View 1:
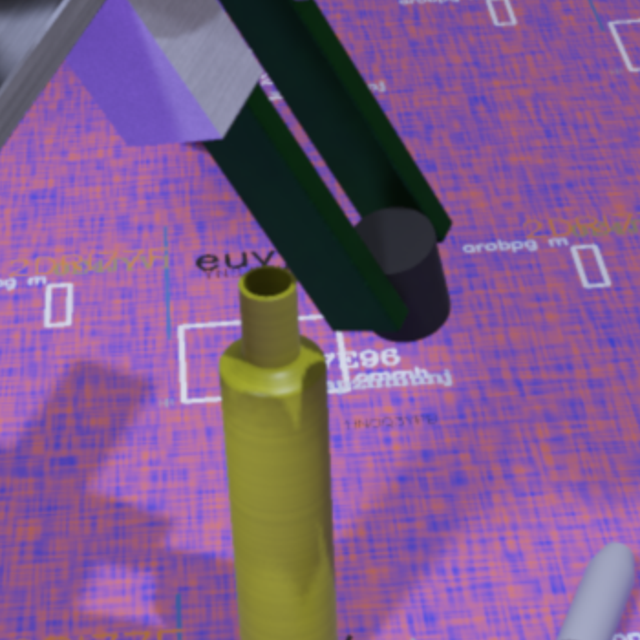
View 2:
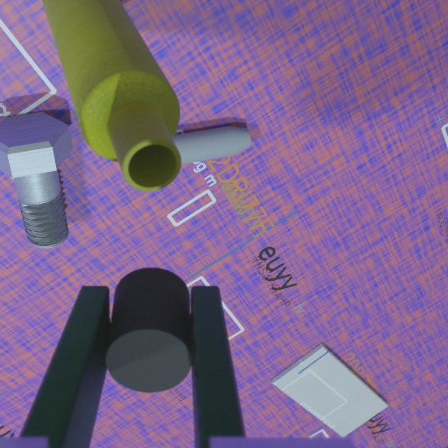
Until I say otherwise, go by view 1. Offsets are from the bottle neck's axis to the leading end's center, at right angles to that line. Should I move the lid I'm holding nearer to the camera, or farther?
I should move it farther.
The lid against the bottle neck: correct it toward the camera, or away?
away
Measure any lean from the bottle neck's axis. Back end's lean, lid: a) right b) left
b
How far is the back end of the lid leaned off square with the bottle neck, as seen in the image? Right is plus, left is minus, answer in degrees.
-10°
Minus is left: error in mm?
26.8 mm
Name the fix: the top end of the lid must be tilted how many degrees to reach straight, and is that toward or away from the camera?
12 degrees away from the camera
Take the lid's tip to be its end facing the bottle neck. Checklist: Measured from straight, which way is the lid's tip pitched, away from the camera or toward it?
The tip is pitched 12° away from the camera.
